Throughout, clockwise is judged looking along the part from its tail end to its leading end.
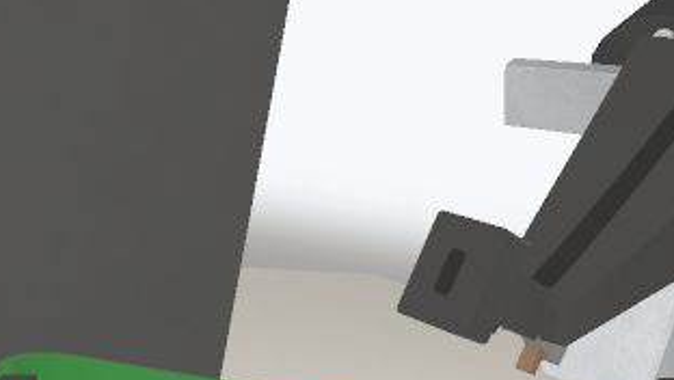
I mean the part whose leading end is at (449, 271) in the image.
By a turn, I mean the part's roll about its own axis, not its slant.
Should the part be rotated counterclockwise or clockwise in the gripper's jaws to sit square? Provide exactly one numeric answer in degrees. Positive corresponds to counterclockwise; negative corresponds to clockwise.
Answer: -4
